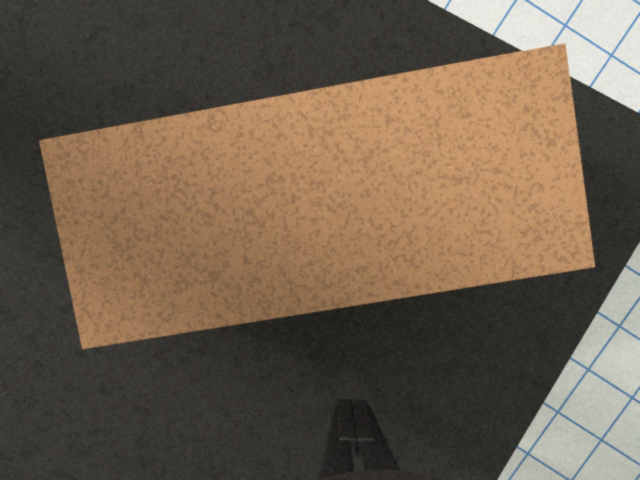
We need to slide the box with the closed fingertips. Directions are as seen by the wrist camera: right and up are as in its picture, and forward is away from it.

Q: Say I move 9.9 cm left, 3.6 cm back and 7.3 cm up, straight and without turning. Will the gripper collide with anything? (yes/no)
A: yes
